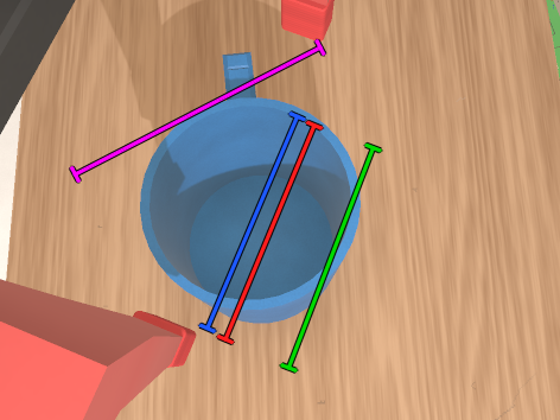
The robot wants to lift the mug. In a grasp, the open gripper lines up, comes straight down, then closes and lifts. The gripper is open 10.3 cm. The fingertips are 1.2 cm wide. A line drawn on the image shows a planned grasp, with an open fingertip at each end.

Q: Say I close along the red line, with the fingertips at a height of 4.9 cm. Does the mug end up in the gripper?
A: Yes
